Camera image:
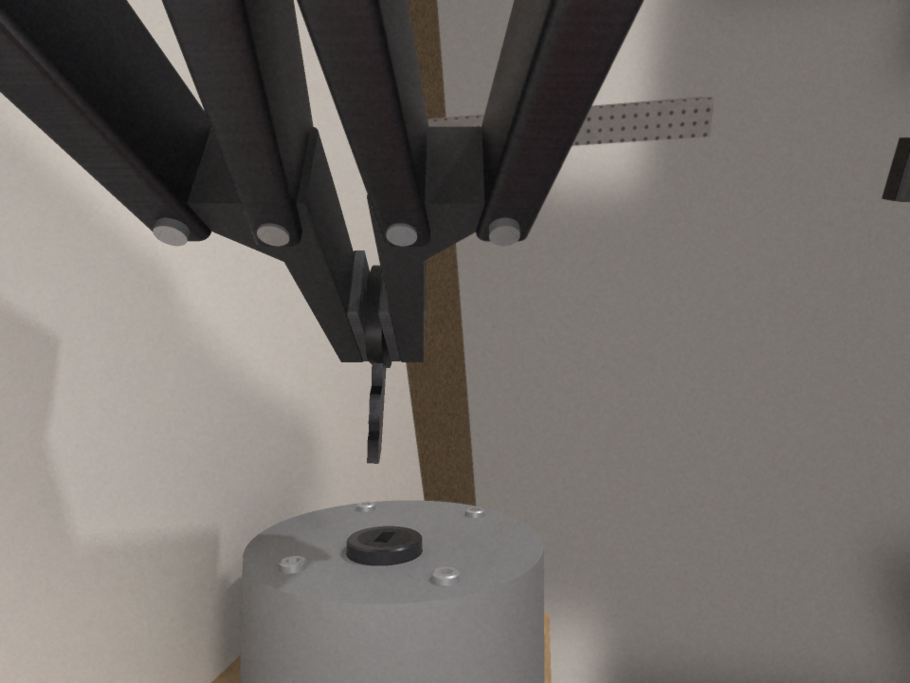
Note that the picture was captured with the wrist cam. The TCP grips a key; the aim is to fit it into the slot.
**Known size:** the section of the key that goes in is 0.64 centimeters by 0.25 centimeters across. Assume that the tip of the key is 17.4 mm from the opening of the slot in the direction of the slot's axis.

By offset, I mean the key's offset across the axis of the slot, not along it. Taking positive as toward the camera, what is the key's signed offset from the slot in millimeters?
+3.5 mm
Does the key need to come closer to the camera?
No.
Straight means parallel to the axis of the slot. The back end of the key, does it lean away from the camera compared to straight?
Yes
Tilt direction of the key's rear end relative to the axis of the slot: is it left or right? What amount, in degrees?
right, 2.9°
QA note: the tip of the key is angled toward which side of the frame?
Left
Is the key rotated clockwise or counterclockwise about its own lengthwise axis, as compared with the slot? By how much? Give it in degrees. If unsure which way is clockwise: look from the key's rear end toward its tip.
counterclockwise, 9.8°
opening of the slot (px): (384, 537)
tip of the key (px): (373, 463)
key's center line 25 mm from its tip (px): (379, 352)
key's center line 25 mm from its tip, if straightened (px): (374, 351)
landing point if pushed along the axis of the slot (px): (372, 542)
